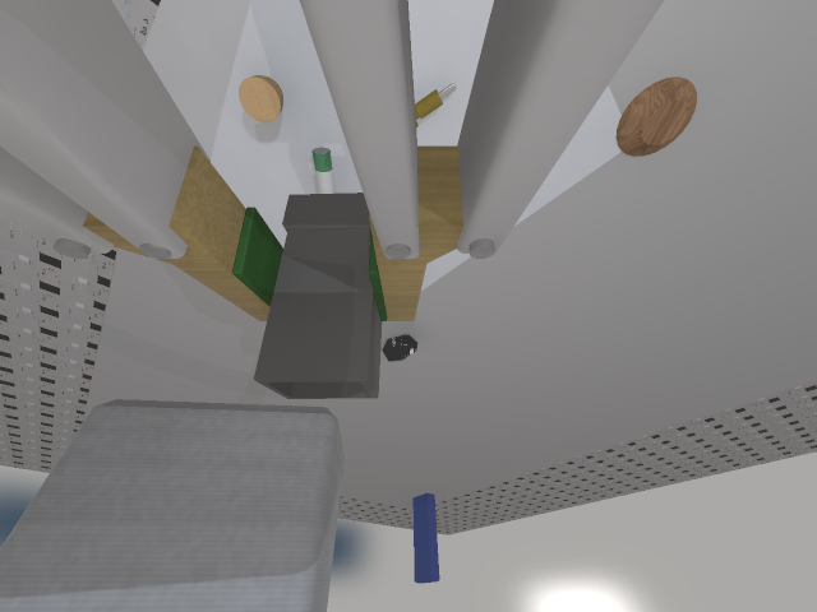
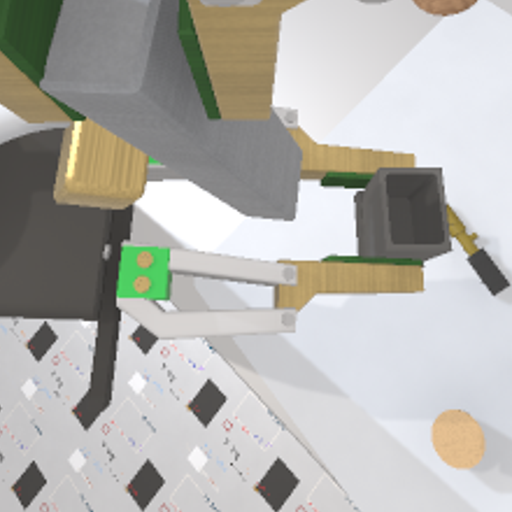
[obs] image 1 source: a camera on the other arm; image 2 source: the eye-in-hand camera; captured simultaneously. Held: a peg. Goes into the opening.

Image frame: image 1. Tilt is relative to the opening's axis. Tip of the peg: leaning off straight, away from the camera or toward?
Away
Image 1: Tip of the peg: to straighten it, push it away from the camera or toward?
Toward
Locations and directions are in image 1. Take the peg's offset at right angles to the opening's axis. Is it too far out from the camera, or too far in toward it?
Too far in toward the camera, 46.8 mm.
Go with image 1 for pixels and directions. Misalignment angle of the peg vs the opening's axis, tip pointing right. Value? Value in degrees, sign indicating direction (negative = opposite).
4
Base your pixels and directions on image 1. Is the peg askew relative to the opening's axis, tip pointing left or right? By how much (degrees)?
Right, 4 degrees
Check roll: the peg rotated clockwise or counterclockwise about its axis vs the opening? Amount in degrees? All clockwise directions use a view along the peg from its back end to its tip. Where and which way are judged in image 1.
Clockwise, 8 degrees
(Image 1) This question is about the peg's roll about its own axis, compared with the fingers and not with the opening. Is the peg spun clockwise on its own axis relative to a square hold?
Yes
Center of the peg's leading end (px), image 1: x=244, y=428
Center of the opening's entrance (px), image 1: x=322, y=390
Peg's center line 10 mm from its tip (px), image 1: x=211, y=530
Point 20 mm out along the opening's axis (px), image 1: x=311, y=472
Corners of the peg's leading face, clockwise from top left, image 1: x=112, y=399, x=328, y=407, x=337, y=450, x=178, y=445
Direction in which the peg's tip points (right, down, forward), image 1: [0.00, -0.76, 0.65]
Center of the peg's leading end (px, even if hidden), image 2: x=274, y=182
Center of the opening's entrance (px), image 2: x=414, y=208
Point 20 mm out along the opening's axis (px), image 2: x=428, y=197
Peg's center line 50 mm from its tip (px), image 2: x=227, y=138
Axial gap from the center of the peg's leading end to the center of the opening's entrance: 15.4 mm
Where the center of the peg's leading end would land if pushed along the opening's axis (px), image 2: x=274, y=192
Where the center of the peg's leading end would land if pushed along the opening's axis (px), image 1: x=270, y=313
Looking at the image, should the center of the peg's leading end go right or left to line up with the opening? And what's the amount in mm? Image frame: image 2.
Right, 47.8 mm
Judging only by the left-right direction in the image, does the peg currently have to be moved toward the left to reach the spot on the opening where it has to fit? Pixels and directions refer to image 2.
No
